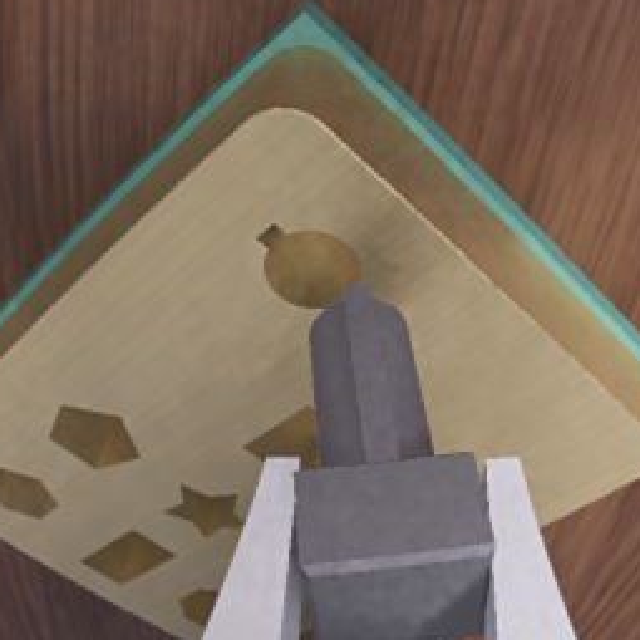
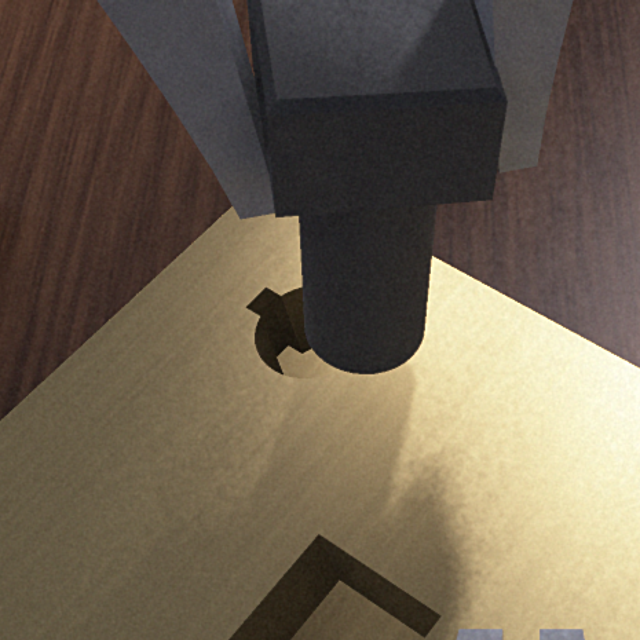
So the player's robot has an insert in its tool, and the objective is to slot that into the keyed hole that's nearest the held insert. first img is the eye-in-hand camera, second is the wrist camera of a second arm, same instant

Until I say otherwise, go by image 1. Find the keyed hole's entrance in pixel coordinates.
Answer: (312, 271)

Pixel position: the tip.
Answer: (358, 335)

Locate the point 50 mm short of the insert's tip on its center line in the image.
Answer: (400, 603)

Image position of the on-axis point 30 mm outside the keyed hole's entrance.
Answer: (289, 402)

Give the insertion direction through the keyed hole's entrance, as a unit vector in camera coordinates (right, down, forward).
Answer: [0.02, -0.61, 0.80]

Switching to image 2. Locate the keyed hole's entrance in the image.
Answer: (311, 330)

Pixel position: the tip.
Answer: (365, 324)

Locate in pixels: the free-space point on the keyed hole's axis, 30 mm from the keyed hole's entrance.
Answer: (264, 190)

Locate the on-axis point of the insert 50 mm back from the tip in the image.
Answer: (372, 28)

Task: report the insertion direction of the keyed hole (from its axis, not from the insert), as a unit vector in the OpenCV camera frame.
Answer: [0.02, 0.54, 0.84]

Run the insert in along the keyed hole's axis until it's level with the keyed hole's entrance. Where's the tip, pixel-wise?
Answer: (374, 357)

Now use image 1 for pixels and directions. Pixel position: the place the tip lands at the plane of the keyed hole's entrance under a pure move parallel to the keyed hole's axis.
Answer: (361, 304)

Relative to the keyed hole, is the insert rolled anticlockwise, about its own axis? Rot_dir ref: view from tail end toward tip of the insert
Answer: No

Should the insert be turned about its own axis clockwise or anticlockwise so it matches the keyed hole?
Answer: Anticlockwise

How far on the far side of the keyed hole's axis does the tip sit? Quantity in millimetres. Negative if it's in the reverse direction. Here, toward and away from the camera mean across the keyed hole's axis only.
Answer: 5.6

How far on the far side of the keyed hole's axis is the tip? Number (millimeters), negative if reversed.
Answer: 5.6

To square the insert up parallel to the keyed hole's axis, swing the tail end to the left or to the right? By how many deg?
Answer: Left, 10°

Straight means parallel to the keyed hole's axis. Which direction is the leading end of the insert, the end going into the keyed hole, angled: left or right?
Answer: left

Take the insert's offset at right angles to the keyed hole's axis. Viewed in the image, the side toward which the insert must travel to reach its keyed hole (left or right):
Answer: Left

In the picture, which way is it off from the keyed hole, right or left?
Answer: right

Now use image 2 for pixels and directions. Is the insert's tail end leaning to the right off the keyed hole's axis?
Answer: Yes

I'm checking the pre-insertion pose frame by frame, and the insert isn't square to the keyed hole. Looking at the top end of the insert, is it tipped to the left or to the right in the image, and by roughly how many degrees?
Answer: To the right, about 9°
